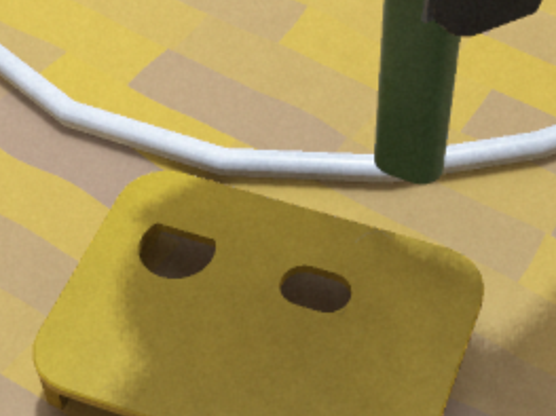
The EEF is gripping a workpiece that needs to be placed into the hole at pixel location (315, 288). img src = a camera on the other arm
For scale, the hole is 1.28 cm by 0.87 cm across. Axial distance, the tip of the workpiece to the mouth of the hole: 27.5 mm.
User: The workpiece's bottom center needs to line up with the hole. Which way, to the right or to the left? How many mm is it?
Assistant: 14.2 mm left

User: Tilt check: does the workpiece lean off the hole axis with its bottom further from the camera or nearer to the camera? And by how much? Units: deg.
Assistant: 0 degrees

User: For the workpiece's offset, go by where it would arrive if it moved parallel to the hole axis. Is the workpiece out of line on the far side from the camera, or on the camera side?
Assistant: On the far side from the camera, 5.3 mm.

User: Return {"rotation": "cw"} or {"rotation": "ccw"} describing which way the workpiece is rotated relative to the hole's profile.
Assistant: {"rotation": "cw"}

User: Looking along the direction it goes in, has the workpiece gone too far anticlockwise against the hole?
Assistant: No

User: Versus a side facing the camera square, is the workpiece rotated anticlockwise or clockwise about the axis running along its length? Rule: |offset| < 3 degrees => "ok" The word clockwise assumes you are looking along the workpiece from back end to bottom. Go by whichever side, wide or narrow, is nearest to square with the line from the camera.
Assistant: Clockwise
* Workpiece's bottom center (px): [408, 163]
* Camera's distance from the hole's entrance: 21.9 cm
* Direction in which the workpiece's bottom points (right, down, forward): [0.02, 0.57, 0.82]
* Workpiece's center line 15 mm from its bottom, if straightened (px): [415, 95]
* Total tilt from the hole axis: 0 degrees
